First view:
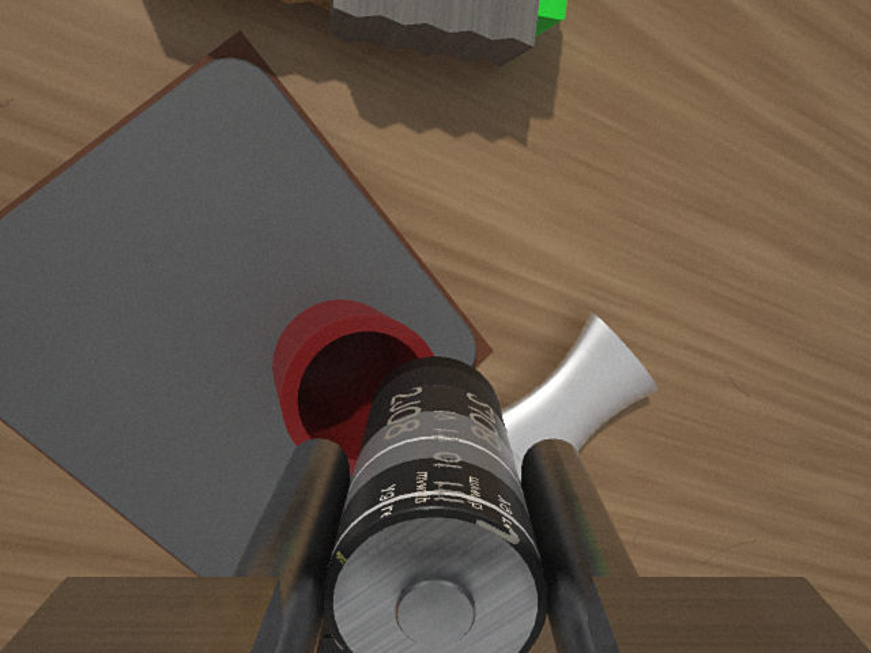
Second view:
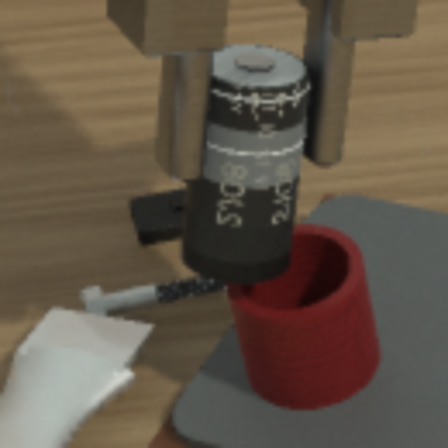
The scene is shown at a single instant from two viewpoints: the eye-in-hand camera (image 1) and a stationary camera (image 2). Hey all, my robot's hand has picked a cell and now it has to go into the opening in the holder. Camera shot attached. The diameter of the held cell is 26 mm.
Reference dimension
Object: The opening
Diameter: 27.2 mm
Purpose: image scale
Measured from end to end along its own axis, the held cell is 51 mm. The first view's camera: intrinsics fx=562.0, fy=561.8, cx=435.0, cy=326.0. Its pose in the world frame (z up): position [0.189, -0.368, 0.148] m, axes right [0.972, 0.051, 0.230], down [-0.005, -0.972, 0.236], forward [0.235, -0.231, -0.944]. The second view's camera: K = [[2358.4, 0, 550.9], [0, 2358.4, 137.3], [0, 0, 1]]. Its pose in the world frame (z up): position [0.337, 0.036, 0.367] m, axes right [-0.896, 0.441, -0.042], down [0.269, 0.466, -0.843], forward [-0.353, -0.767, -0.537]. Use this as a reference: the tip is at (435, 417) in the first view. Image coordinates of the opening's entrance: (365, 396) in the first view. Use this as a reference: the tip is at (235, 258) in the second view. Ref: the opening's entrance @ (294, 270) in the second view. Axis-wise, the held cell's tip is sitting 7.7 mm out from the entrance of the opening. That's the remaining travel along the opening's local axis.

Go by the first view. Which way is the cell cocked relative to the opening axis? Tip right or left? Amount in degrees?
Right, 18.9 degrees
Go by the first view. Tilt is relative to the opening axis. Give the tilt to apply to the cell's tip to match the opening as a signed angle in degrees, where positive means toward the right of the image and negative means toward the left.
-18.9°
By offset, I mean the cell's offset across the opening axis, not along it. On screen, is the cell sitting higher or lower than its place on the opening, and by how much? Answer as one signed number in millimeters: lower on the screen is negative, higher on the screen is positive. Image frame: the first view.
-3 mm
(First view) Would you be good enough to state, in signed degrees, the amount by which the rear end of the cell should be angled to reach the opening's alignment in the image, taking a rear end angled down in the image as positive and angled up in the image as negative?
-6.9°
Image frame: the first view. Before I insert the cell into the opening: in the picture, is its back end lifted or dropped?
Dropped
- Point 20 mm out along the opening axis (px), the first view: (389, 428)
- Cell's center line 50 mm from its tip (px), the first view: (435, 606)
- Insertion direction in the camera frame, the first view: [-0.33, -0.15, 0.93]
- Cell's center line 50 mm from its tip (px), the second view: (254, 65)
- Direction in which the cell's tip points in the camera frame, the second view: [-0.14, 0.90, 0.40]
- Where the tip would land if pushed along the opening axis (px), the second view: (241, 282)
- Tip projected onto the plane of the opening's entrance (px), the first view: (423, 406)
